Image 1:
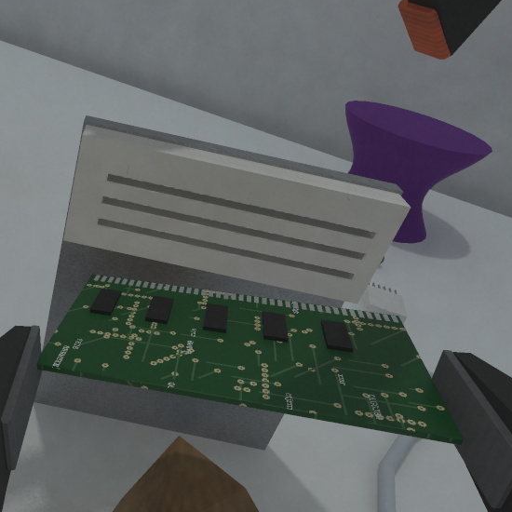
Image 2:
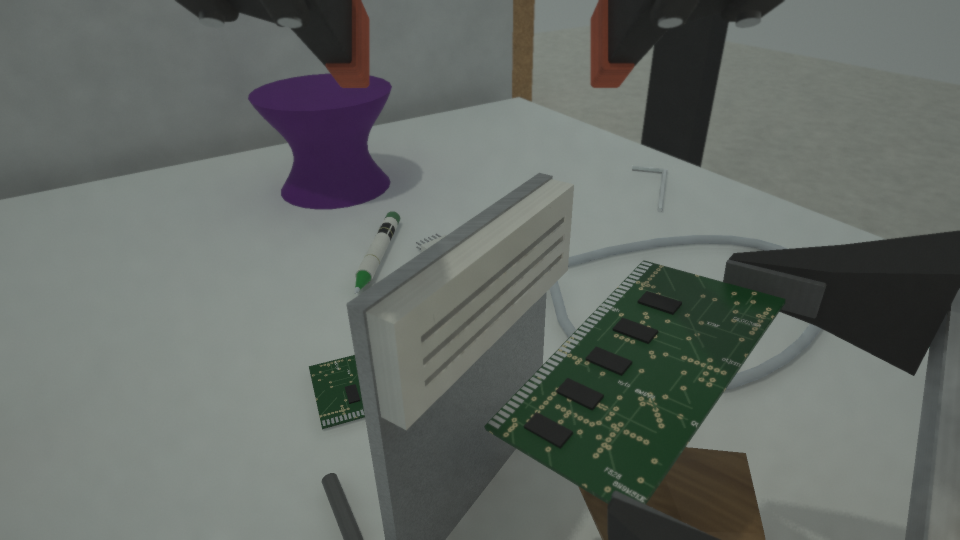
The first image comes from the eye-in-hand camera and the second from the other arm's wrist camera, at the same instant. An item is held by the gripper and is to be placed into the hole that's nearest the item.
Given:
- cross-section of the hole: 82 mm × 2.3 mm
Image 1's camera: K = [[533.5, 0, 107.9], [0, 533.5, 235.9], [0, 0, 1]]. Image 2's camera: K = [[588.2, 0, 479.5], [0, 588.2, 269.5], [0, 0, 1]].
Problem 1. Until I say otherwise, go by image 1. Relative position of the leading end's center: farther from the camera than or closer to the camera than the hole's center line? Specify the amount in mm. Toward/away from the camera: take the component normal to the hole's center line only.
0.1 mm farther
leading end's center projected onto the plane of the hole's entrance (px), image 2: (504, 310)
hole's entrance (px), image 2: (504, 310)
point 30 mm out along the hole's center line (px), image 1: (238, 308)
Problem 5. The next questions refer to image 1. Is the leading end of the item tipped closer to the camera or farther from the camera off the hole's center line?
farther
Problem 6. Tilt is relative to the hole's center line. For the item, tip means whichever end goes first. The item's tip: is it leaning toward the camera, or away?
away
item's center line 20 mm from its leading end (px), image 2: (630, 358)
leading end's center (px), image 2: (572, 335)
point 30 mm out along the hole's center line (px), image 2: (590, 342)
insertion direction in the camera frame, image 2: [-0.83, -0.28, 0.48]
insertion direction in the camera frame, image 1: [0.09, -0.50, 0.86]
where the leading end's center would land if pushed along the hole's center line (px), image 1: (226, 250)
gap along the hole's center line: 24.2 mm
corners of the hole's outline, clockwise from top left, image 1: (102, 219), (351, 273), (347, 279), (101, 225)
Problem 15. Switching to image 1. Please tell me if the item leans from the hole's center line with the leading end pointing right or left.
right
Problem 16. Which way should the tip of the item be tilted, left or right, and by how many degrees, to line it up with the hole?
Left, 6 degrees
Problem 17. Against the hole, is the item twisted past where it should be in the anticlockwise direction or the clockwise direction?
anticlockwise
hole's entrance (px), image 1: (226, 249)
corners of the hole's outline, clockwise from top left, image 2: (428, 378), (561, 254), (561, 260), (428, 384)
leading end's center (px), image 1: (236, 296)
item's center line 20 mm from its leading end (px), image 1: (234, 333)
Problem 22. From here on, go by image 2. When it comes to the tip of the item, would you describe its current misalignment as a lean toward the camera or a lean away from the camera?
Away
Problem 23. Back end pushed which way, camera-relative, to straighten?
Away from the camera.
